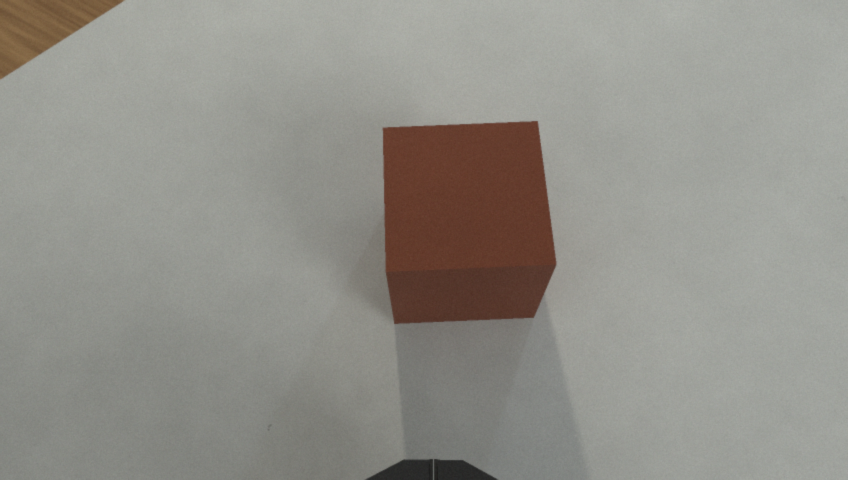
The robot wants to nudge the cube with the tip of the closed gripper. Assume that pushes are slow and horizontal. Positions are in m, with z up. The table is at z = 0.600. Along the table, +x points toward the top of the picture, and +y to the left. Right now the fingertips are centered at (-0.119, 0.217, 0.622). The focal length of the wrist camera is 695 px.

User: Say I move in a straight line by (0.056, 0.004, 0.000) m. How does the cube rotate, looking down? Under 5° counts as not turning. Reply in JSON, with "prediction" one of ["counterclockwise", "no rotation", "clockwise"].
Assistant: {"prediction": "clockwise"}
